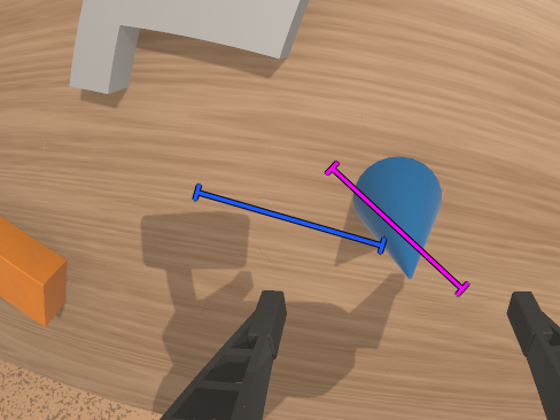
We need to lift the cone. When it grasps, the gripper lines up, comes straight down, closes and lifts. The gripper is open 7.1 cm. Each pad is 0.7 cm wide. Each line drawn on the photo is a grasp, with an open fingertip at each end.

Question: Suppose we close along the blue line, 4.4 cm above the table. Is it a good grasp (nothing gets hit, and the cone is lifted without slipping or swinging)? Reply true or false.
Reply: false
